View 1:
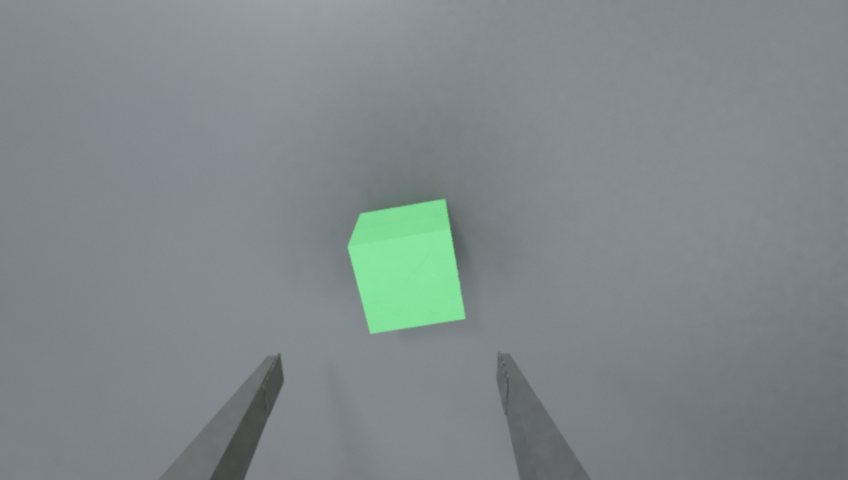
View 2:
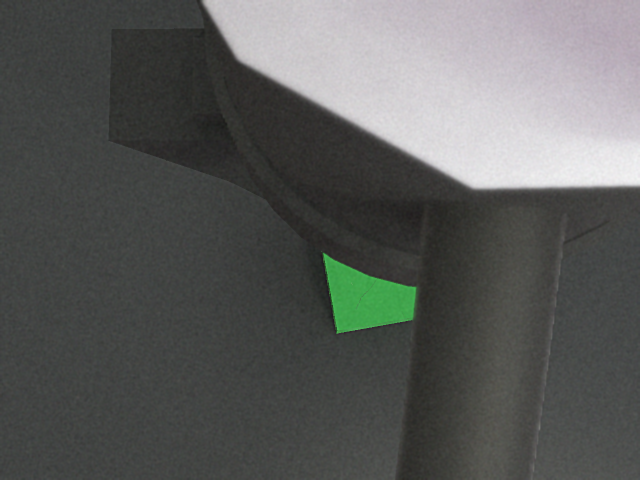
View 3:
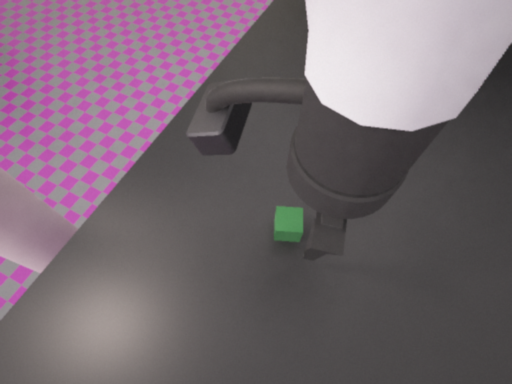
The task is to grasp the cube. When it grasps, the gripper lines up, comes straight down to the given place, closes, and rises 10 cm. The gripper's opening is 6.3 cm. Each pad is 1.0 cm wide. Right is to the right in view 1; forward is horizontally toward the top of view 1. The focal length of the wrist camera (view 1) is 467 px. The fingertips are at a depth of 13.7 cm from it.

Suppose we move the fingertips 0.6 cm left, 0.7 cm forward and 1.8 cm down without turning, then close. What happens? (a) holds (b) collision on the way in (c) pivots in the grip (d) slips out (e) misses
d
